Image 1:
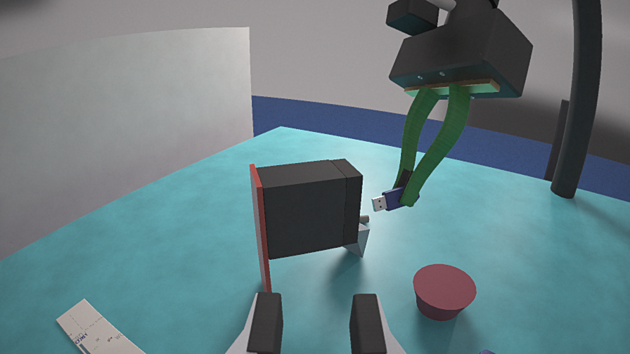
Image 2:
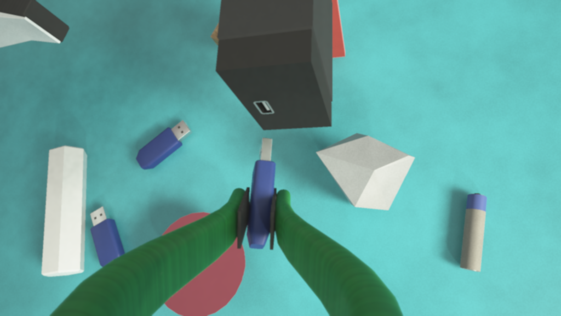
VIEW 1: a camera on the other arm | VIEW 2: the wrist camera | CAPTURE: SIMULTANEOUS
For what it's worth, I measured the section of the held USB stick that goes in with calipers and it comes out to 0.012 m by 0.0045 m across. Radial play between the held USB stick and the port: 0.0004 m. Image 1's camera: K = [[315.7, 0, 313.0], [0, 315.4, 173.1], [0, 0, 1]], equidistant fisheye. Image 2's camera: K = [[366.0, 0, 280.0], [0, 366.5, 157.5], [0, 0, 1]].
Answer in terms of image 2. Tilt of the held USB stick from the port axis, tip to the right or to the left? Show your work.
Tip at [266, 143]
30 mm back along its center line: [260, 205]
If it were straight, that would be at [262, 207]
The difference has a component of 2.0 px to the left
At about 2.27 px/mm, that's 2.0 / 2.27 = 0.9 mm
Its back end leans asin(0.9 / 30) = 2° that way, so its tip points to the right
=> right
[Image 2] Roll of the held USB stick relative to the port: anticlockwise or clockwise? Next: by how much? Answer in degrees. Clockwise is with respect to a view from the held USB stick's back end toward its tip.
clockwise, 23°
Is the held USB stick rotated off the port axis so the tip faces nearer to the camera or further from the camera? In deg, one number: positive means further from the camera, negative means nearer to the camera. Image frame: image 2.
7
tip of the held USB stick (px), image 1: [373, 205]
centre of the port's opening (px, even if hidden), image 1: [355, 209]
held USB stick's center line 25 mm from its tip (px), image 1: [397, 198]
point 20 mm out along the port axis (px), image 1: [376, 206]
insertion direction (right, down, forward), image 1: [-0.96, 0.12, -0.27]
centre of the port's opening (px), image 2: [264, 107]
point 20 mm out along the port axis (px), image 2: [261, 147]
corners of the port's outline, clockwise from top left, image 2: [254, 102], [265, 101], [272, 112], [262, 113]
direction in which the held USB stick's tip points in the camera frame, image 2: [0.06, -0.92, 0.40]
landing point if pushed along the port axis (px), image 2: [267, 107]
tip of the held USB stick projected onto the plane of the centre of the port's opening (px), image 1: [354, 208]
